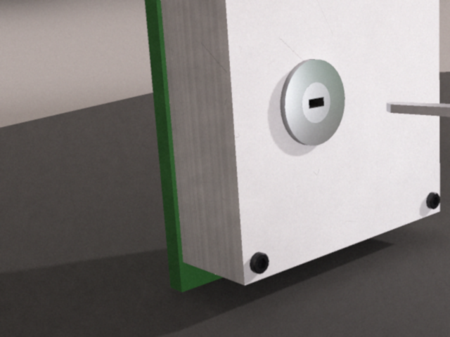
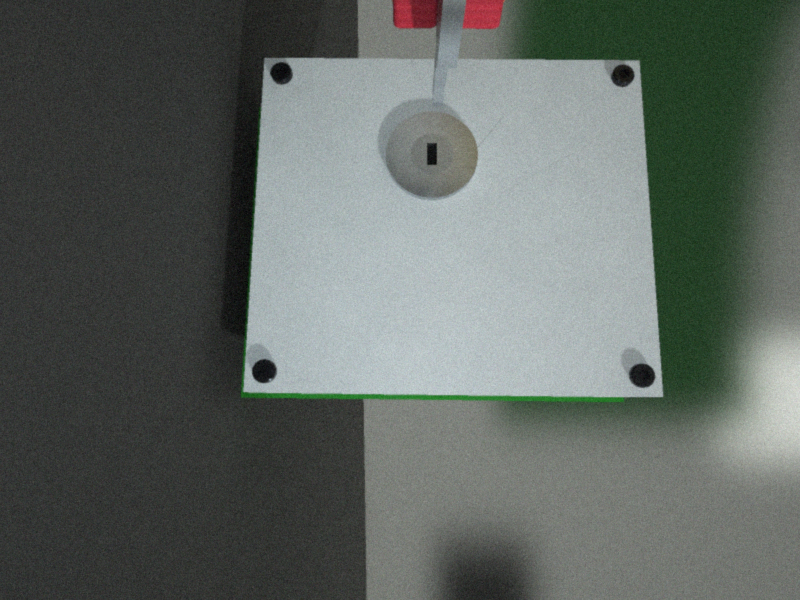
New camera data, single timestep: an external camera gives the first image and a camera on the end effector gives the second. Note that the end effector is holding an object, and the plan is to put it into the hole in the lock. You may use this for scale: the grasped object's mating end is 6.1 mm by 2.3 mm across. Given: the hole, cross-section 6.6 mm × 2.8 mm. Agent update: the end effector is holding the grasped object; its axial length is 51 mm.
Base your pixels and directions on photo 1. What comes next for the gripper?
It's lined up and straight, so slide it straight in.
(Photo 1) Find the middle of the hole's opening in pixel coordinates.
(316, 102)
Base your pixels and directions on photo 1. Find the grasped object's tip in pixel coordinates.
(388, 106)
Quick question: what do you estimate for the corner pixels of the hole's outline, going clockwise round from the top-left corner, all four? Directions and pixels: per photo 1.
(308, 99), (323, 96), (324, 106), (308, 108)
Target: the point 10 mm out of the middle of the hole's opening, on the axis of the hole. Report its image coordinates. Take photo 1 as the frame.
(341, 104)
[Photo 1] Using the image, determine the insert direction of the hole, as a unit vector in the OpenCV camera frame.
[-0.63, -0.12, 0.77]
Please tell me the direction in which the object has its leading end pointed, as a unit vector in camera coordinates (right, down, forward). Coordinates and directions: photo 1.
[-0.63, -0.12, 0.77]
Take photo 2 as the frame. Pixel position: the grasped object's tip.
(437, 102)
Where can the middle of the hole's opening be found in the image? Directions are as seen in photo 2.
(431, 153)
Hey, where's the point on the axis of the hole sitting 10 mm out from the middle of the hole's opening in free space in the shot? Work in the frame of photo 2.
(433, 137)
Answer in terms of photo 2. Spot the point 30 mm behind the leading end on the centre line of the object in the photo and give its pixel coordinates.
(446, 12)
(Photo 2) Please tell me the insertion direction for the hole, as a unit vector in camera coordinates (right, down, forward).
[0.01, 0.17, 0.98]
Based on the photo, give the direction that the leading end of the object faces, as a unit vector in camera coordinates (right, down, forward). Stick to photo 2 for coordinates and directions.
[0.00, 0.18, 0.98]
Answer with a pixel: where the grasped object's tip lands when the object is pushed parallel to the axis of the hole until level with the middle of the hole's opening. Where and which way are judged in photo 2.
(432, 153)
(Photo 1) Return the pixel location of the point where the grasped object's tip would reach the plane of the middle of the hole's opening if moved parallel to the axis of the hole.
(316, 102)
